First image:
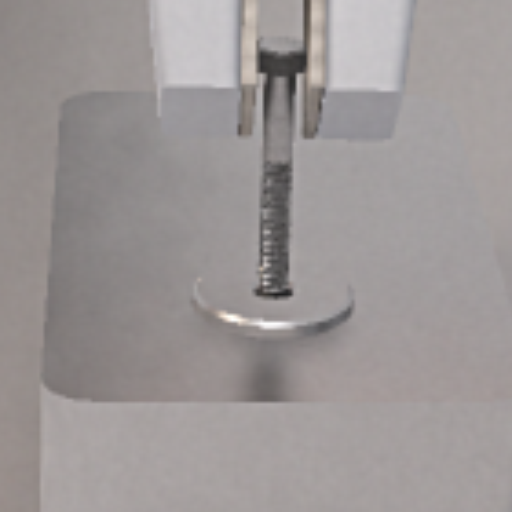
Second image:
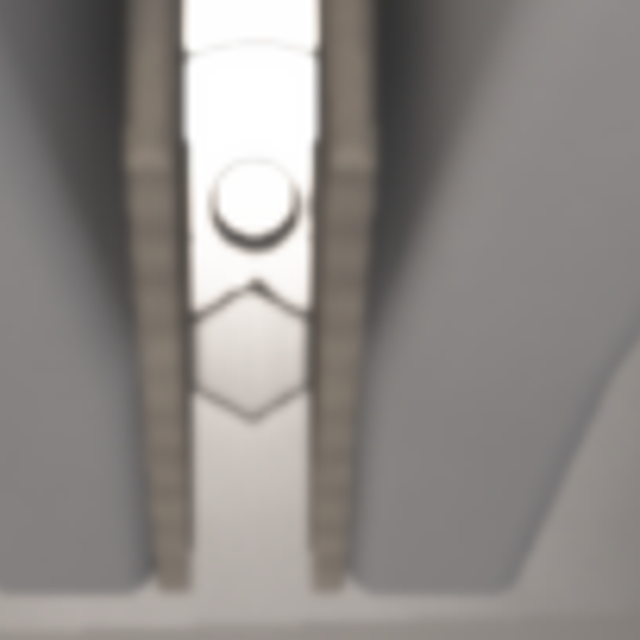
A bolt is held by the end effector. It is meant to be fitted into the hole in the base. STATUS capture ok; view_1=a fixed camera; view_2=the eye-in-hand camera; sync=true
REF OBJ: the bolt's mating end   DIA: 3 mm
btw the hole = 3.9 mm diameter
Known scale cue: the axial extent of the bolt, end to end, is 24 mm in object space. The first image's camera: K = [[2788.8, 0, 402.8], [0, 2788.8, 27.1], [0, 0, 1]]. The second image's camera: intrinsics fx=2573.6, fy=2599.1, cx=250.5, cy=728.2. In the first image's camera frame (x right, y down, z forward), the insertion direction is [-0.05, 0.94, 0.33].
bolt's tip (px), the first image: [273, 285]
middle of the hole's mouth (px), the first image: [273, 288]
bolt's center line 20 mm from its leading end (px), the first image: [279, 87]
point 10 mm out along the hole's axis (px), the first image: [276, 192]
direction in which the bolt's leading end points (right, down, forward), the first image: [-0.05, 0.94, 0.33]
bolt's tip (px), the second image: [250, 306]
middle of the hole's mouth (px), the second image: [254, 205]
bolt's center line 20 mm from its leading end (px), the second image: [250, 343]
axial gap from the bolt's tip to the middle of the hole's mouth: 2.4 mm
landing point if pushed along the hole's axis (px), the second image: [250, 302]
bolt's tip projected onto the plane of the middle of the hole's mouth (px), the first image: [272, 308]
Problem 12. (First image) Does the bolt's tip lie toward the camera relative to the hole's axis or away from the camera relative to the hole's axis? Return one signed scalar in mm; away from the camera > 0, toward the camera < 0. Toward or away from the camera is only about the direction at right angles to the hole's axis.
-4.6
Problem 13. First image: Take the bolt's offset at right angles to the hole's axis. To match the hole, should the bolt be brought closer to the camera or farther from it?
Farther
